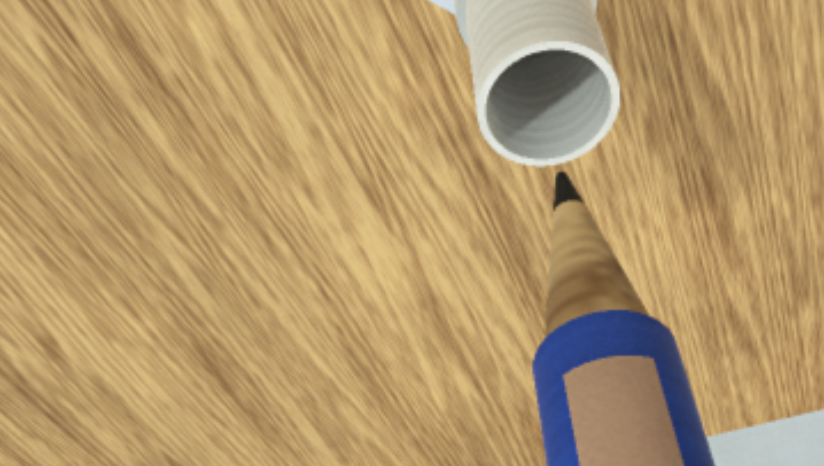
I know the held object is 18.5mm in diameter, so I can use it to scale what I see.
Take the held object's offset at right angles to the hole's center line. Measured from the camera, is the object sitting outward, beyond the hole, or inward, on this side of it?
Inward
